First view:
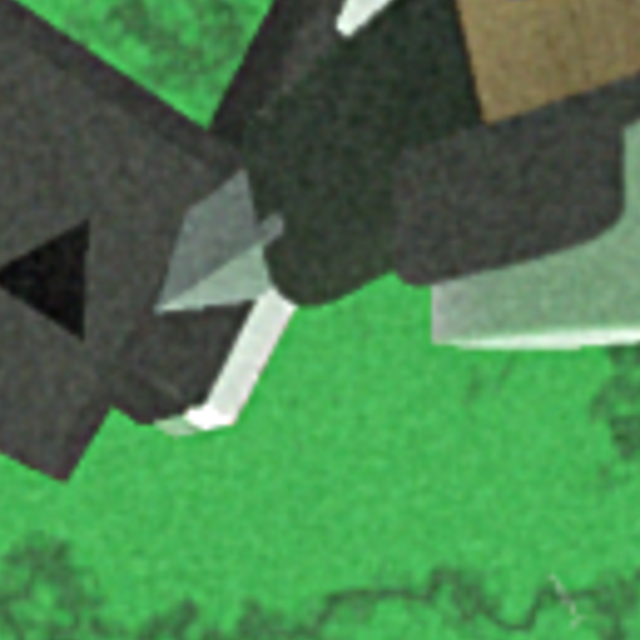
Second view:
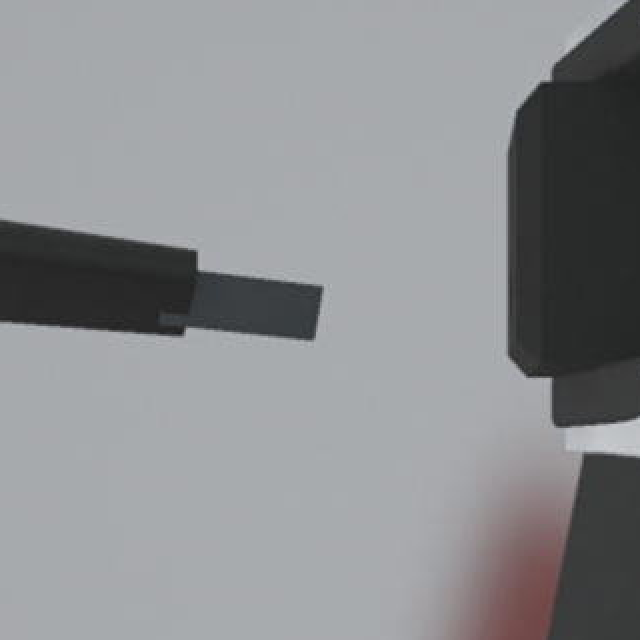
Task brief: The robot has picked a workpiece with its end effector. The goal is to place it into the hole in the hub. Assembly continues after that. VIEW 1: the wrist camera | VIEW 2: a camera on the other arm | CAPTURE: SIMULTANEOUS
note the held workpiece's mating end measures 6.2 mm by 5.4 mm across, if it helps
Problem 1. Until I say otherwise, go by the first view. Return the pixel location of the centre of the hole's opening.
(52, 279)
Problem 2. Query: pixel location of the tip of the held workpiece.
(197, 276)
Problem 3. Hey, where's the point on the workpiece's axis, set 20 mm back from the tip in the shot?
(346, 174)
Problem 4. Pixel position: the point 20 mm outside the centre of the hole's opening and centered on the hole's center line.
(142, 300)
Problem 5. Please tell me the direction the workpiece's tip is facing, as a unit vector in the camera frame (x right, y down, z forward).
[-0.37, 0.20, 0.91]
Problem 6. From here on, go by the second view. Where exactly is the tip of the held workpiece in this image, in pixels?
(316, 309)
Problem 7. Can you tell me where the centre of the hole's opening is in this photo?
(510, 296)
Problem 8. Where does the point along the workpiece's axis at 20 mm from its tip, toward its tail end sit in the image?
(129, 287)
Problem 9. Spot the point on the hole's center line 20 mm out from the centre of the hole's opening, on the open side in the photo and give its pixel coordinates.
(329, 297)
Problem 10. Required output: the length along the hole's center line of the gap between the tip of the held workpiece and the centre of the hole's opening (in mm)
21.2
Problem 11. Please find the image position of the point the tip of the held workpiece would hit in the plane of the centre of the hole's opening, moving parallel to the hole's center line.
(511, 309)
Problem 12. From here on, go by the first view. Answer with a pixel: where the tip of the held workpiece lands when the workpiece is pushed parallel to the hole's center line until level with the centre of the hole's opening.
(97, 255)
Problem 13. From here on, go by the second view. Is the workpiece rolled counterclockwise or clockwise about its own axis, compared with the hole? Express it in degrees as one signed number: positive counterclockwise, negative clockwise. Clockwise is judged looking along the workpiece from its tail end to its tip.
+39
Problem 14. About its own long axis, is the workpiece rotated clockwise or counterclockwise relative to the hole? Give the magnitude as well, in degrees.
39 deg counterclockwise
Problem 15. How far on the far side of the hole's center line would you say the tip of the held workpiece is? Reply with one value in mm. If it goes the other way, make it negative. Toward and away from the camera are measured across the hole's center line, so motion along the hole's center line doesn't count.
-2.9
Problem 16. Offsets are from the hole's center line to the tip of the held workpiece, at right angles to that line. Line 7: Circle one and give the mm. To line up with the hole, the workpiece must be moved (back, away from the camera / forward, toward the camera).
Back, away from the camera, 2.9 mm
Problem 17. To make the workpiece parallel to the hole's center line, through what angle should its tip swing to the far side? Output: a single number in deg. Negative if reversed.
-18
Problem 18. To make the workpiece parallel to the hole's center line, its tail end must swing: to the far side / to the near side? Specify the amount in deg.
18 deg to the far side
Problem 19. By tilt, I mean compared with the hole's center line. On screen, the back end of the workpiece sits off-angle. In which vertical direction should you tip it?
Down
